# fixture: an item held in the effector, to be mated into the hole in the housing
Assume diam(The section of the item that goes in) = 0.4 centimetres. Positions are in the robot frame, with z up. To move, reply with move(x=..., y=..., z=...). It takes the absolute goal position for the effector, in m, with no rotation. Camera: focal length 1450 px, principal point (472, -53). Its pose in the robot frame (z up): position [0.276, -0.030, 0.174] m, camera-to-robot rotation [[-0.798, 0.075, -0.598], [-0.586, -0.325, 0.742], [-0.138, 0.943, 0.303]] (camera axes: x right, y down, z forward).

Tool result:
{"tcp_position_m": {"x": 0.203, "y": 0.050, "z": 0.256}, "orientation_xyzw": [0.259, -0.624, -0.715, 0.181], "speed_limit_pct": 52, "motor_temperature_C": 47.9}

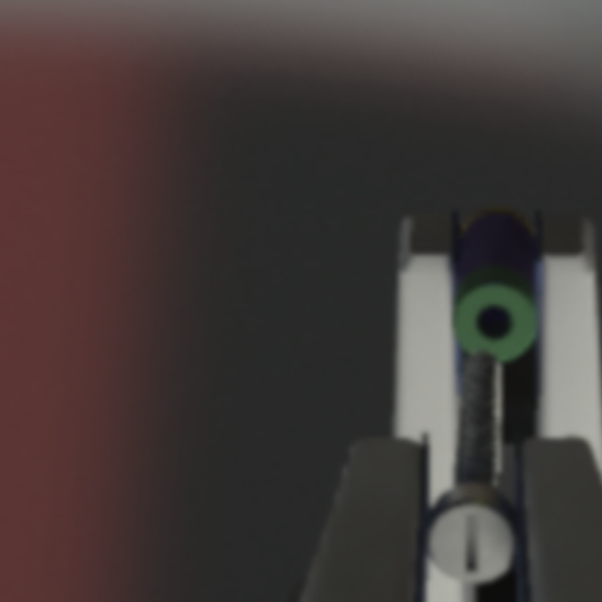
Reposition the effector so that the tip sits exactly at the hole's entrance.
move(x=0.196, y=0.057, z=0.257)
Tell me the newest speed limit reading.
52%
